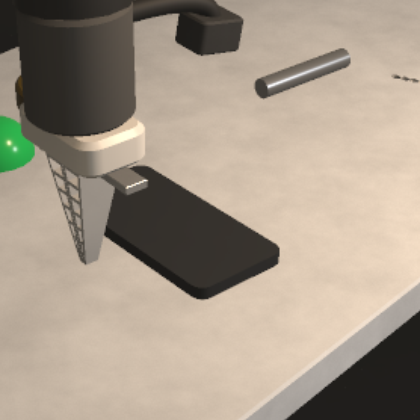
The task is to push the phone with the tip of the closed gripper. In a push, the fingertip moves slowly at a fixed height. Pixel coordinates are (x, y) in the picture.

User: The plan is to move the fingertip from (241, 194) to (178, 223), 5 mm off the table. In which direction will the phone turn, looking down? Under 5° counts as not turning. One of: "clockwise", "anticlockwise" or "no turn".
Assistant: no turn
